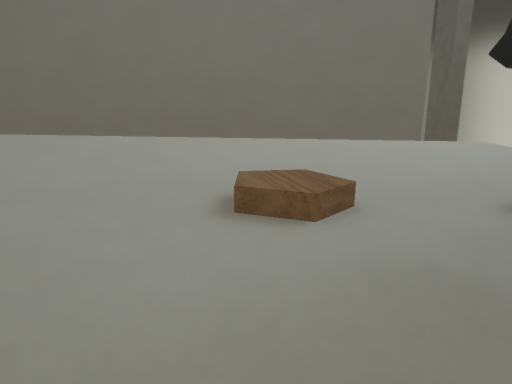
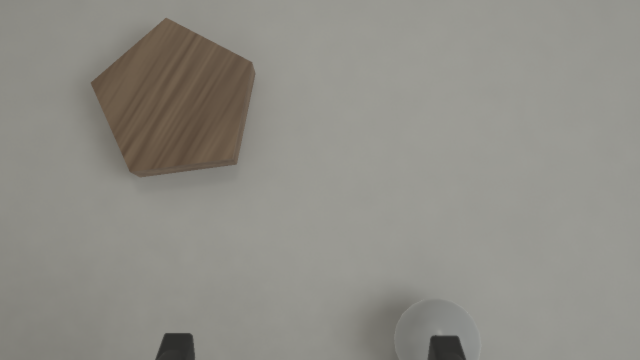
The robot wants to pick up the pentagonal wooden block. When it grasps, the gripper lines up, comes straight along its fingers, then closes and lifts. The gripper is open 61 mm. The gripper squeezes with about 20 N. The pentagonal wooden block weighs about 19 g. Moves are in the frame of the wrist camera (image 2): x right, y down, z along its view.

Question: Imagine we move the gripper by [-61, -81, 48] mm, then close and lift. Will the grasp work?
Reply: No.
